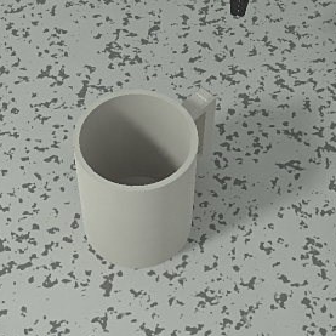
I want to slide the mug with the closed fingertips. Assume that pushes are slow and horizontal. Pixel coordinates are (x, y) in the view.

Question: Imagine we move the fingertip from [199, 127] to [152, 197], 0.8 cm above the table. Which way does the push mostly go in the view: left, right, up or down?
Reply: down

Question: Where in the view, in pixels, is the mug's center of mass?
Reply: [144, 181]

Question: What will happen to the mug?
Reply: It slides along with almost no turn.
